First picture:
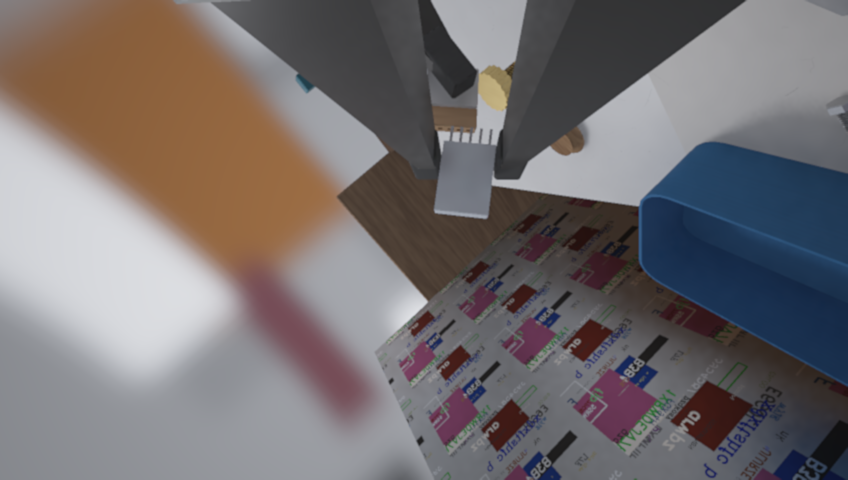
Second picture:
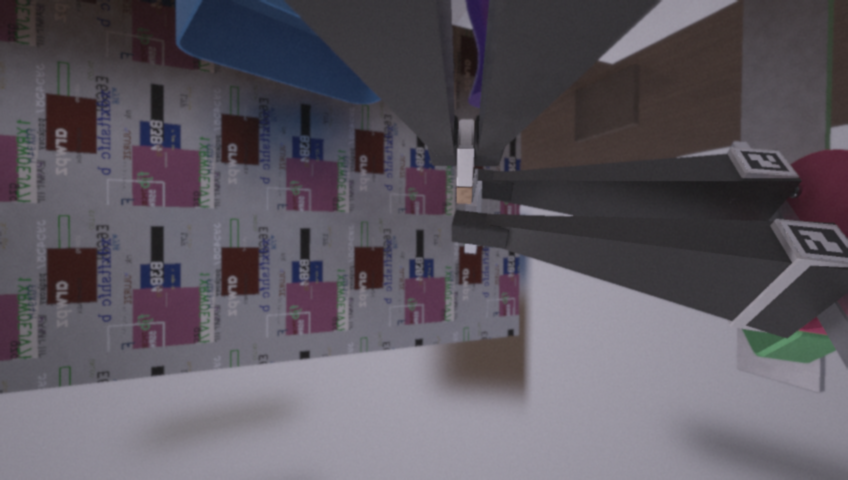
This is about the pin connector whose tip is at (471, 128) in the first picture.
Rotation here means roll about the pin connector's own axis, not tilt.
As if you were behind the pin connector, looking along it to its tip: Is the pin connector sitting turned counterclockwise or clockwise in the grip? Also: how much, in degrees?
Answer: clockwise, 0.1 degrees
